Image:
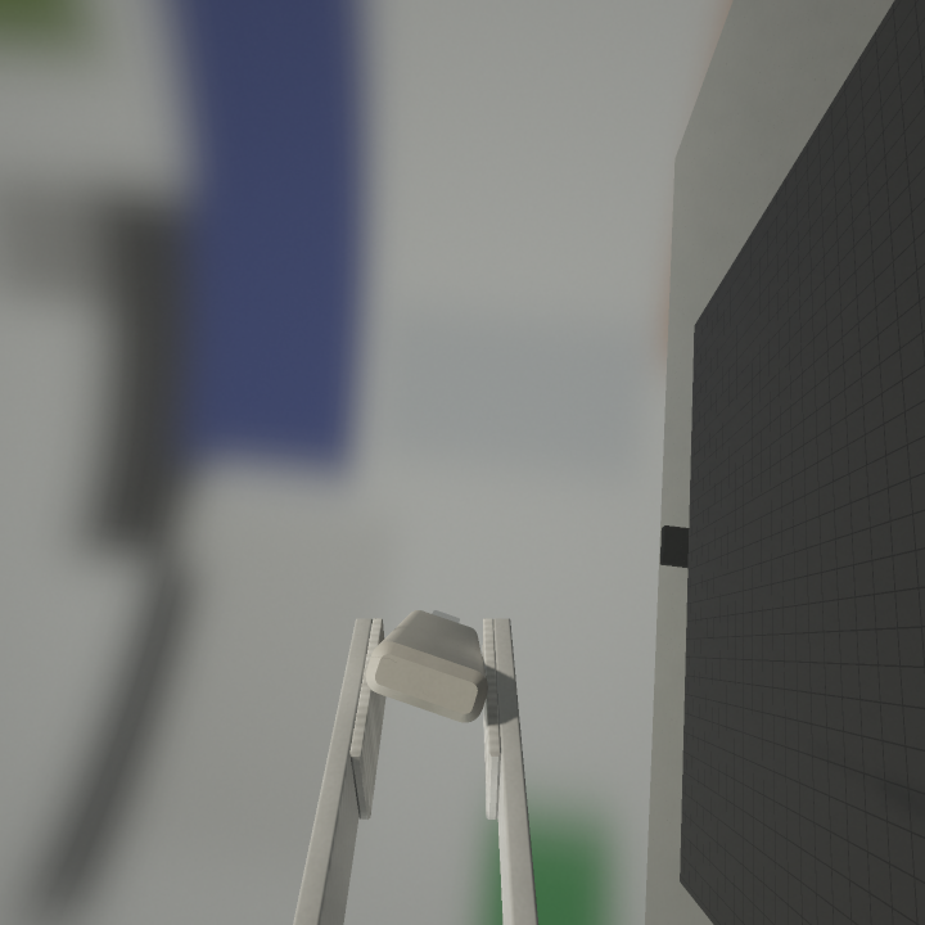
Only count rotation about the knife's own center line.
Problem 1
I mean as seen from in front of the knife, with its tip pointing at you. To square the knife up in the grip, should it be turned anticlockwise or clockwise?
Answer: clockwise
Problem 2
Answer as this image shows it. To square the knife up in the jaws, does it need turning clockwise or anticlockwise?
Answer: anticlockwise
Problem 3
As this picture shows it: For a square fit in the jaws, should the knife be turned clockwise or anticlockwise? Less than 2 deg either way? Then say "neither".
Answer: anticlockwise
